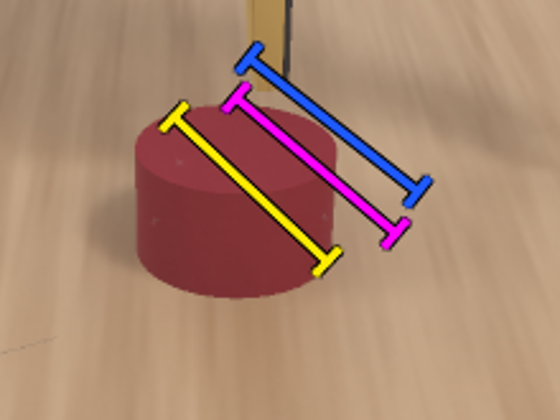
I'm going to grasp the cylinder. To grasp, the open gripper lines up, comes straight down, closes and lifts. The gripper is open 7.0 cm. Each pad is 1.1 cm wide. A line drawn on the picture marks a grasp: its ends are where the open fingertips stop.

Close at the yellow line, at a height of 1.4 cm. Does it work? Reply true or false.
true
